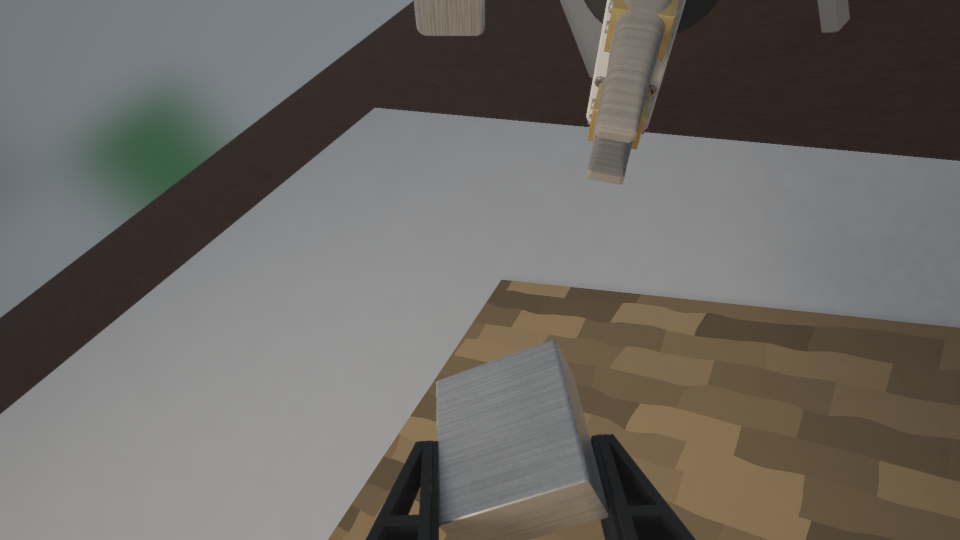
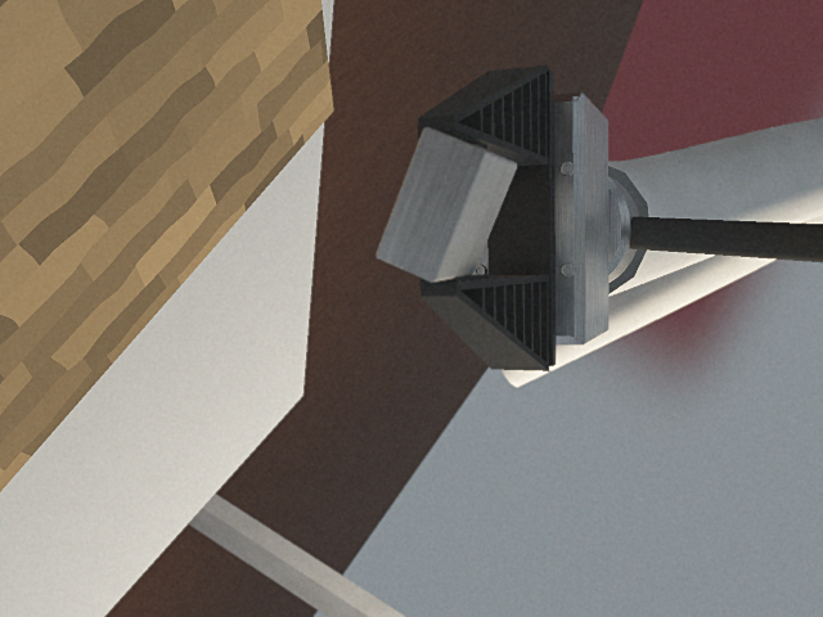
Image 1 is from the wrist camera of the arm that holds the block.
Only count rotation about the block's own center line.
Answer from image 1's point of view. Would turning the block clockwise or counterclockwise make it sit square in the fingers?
Clockwise
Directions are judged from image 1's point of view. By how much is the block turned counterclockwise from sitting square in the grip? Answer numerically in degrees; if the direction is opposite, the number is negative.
+23.7
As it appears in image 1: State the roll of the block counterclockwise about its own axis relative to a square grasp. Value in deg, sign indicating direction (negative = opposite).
+23.7
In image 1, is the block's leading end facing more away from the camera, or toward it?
Away
